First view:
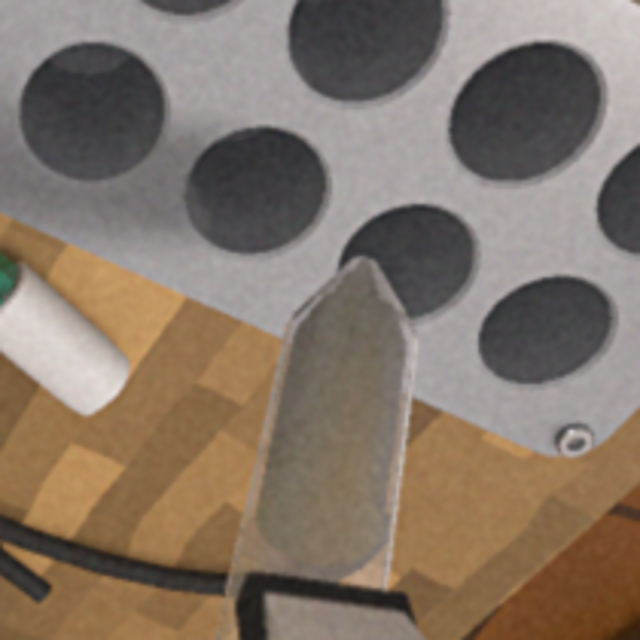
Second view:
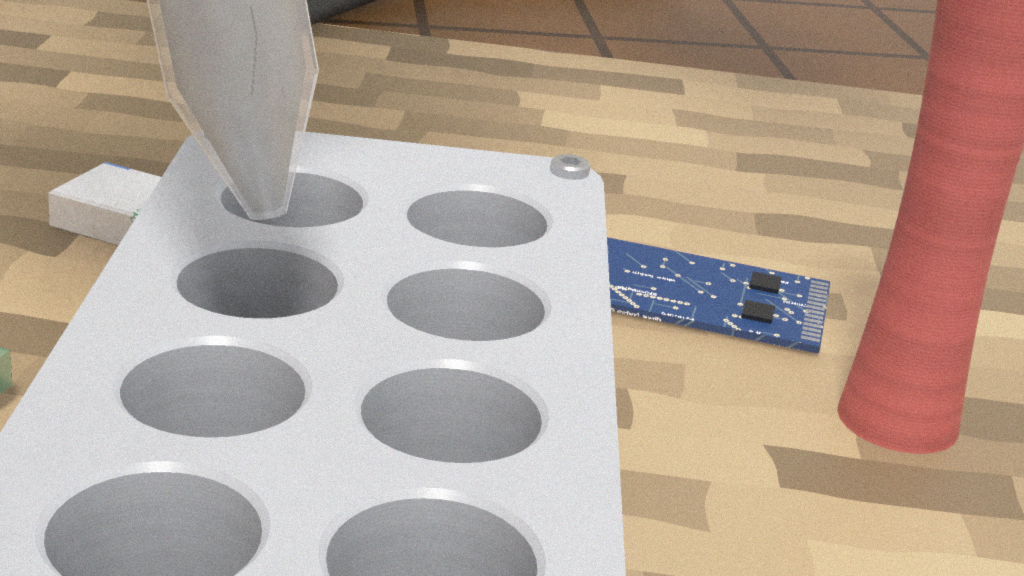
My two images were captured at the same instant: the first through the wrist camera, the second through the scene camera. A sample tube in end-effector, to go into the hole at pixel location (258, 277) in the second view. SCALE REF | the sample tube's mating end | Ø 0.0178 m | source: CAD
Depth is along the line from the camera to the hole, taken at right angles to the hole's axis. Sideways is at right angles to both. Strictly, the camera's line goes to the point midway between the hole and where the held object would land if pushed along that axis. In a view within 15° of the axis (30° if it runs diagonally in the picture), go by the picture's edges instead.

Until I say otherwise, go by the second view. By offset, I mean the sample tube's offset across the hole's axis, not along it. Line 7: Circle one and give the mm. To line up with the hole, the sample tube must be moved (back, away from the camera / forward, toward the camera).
Back, away from the camera, 14 mm

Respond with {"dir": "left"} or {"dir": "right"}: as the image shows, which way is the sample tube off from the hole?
{"dir": "right"}

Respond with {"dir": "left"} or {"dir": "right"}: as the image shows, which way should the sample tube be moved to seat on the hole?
{"dir": "left"}

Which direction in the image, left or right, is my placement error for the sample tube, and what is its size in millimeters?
Right, 1 mm

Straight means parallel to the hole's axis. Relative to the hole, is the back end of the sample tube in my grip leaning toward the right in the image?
No

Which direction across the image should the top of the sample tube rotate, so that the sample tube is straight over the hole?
Right

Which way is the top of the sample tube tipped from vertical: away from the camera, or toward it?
away
